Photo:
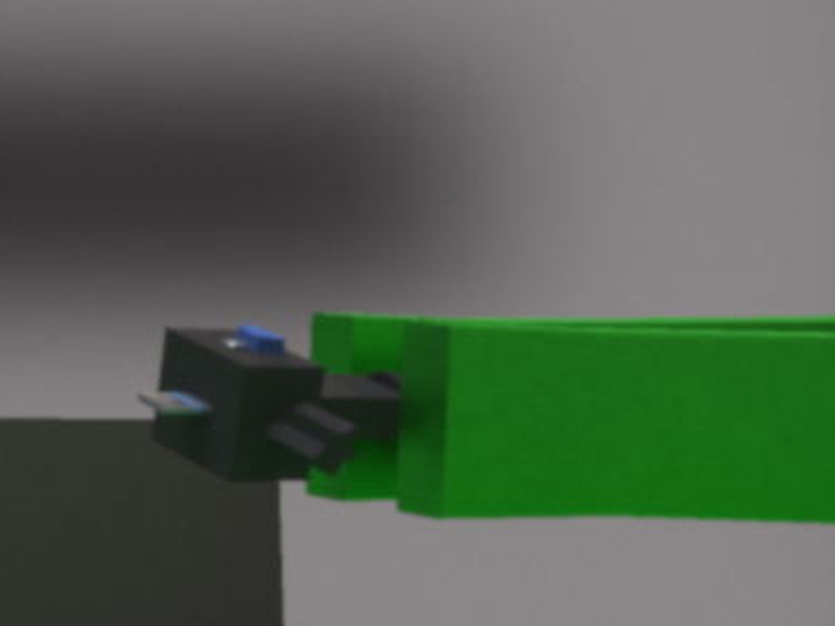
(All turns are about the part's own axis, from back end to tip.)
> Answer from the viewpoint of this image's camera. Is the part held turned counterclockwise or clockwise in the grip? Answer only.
clockwise
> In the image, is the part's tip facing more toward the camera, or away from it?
toward
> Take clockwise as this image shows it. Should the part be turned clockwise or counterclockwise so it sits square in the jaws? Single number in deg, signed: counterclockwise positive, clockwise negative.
11
